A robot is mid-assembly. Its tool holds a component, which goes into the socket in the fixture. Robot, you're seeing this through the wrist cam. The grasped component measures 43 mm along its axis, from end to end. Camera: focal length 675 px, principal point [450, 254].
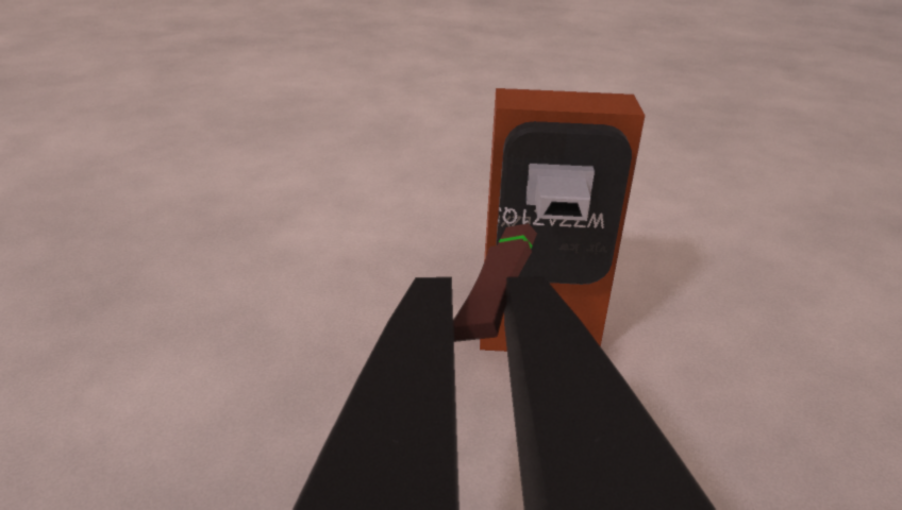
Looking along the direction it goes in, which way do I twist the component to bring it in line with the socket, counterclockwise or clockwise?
Twist it 21° clockwise.
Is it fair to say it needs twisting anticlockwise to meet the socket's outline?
No
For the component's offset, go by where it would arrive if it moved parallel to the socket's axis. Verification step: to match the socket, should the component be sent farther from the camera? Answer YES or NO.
NO
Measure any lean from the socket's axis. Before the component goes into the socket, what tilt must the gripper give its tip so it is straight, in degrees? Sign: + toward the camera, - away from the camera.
+6°
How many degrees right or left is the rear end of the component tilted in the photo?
13° left.
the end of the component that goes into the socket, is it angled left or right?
right
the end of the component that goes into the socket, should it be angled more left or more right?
left
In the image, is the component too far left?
Yes
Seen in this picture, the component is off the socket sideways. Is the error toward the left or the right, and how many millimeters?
Toward the left, 11.0 mm
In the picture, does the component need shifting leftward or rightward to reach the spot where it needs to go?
It needs shifting rightward.
